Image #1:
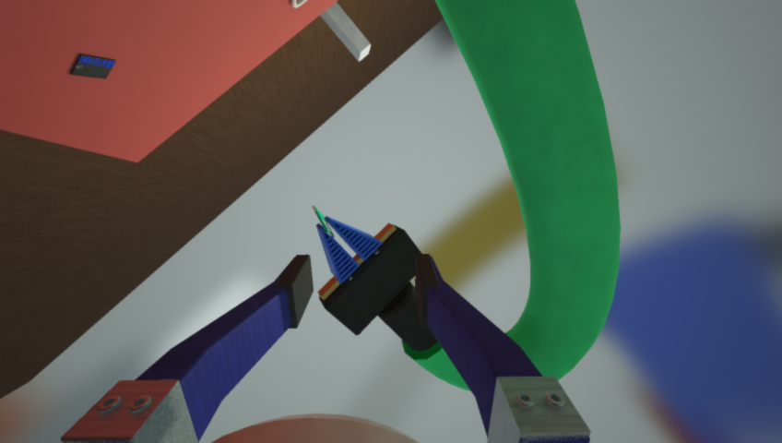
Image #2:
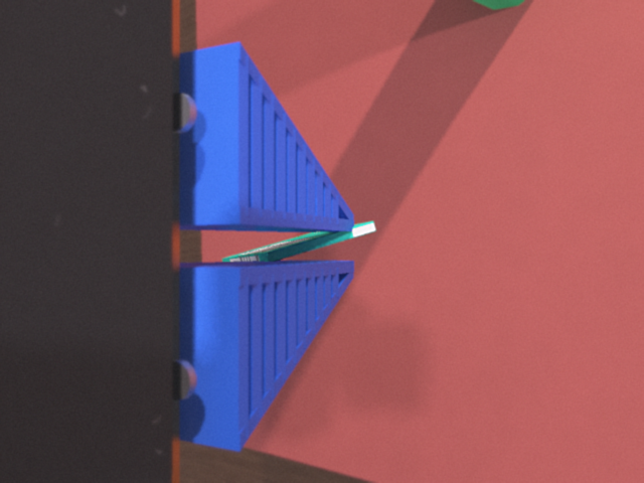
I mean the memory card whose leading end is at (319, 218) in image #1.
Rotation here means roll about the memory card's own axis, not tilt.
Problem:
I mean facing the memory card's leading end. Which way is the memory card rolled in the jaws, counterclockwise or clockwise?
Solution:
clockwise

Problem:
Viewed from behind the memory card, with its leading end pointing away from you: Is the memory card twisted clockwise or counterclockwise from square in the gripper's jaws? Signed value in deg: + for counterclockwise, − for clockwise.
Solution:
15

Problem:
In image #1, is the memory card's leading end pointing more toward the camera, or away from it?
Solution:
toward
